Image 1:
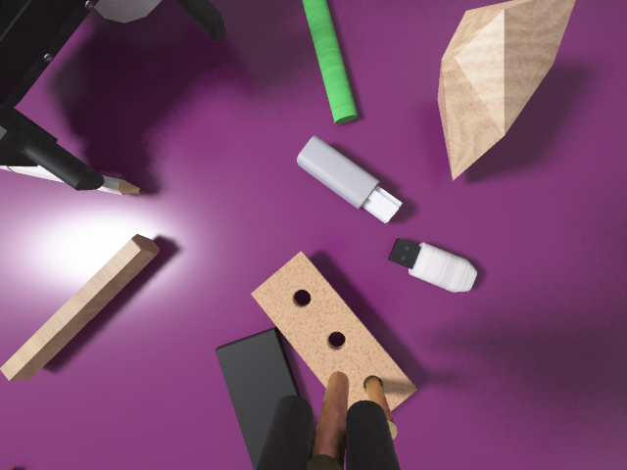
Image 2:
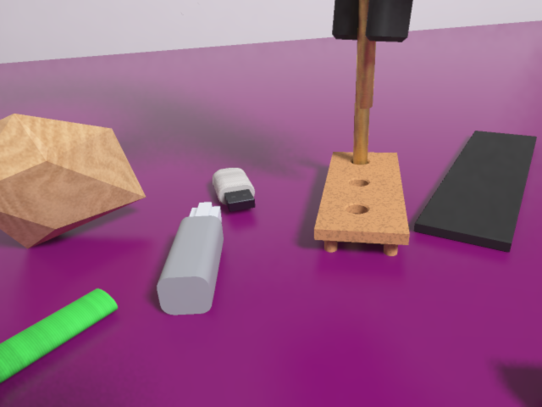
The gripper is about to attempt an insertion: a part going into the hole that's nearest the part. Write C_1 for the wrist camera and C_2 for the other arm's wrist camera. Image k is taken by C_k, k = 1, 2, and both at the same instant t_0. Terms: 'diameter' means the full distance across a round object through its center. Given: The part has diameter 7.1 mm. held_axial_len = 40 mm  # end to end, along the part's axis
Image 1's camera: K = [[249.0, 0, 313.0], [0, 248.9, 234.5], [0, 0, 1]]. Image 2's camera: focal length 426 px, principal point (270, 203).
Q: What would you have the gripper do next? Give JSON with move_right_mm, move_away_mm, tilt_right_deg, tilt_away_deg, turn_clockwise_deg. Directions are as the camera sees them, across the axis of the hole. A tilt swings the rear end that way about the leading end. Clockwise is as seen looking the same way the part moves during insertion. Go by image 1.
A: {"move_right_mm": 0.1, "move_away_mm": -1.5, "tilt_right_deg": 5, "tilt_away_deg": 6, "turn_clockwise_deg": 0}
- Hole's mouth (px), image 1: (337, 341)
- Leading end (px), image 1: (338, 382)
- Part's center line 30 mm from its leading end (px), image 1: (329, 439)
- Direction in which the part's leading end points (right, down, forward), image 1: [0.17, 0.15, 0.97]
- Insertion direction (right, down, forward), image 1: [0.08, 0.05, 1.00]
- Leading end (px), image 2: (363, 105)
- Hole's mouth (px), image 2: (358, 182)
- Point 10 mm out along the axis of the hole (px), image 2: (359, 160)
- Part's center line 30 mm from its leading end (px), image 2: (367, 28)
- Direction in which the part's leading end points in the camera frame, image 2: [0.08, 0.83, 0.55]
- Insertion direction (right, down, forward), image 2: [0.06, 0.90, 0.44]
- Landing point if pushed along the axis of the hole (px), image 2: (361, 181)
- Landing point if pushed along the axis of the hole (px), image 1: (337, 344)
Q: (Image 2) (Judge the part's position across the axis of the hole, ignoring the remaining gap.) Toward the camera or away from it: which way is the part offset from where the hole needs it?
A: Away
